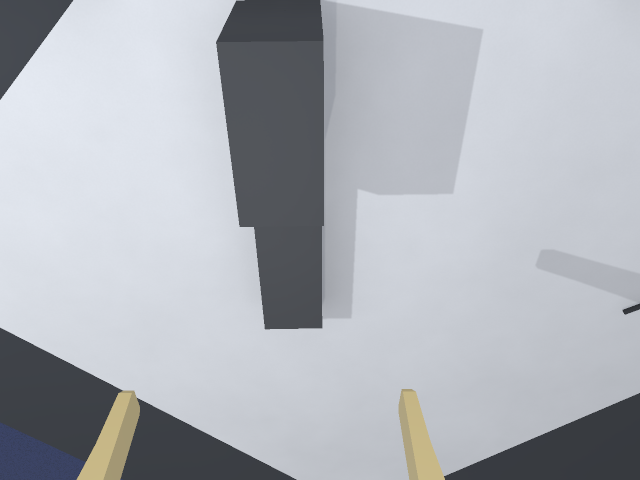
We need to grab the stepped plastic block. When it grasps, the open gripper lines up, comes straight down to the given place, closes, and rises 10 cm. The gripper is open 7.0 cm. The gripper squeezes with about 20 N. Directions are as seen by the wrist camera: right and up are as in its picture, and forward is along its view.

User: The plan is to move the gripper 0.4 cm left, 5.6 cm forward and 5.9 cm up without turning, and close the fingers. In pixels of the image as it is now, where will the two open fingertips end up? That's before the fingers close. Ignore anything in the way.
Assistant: (181, 196) and (366, 197)

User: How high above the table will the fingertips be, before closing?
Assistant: 5.0 cm

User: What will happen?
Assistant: It's held firmly, and lifts cleanly.
